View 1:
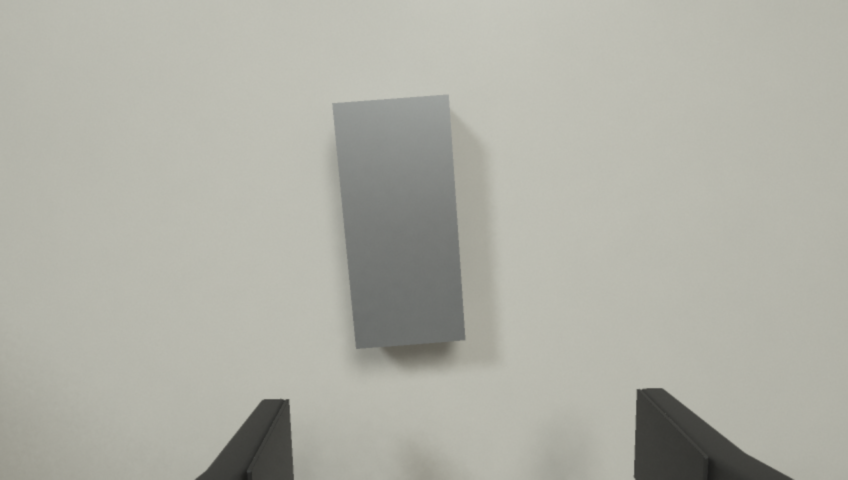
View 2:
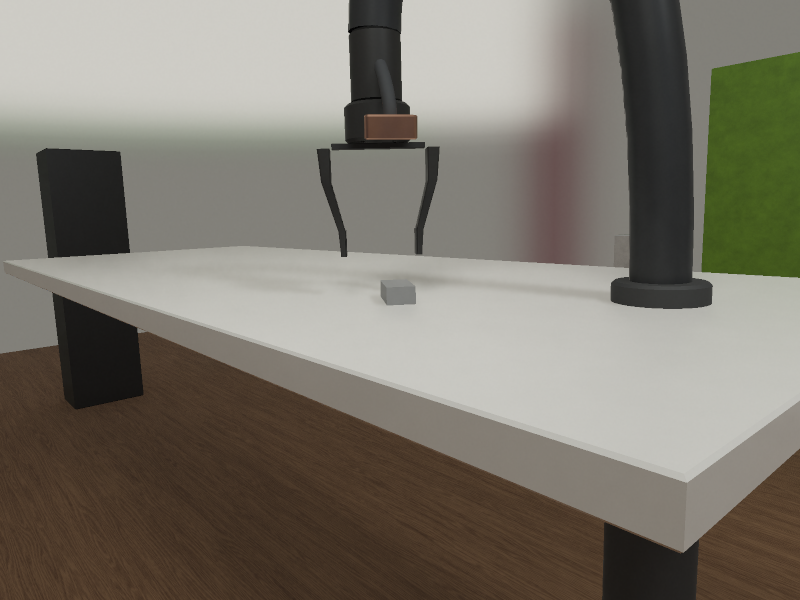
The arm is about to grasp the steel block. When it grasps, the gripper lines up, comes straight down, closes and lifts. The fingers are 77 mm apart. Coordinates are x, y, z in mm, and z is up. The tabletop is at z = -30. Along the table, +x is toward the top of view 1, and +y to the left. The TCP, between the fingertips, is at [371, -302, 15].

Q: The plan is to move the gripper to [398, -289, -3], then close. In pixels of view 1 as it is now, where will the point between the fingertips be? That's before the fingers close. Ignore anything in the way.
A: [404, 301]

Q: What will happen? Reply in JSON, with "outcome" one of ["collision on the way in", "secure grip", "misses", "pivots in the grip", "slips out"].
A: {"outcome": "misses"}

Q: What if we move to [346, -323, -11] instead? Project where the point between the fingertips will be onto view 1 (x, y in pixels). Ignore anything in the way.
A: [529, 478]
